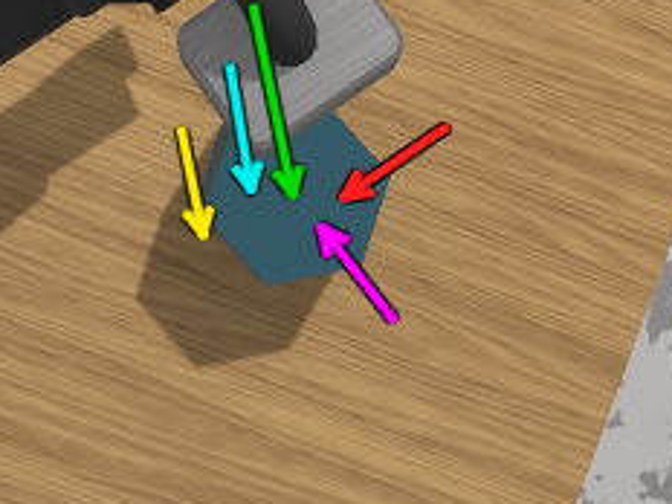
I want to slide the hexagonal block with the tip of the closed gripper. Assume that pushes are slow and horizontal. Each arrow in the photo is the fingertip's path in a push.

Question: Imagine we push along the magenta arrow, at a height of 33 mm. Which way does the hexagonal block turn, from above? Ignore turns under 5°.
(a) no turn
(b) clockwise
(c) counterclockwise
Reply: a
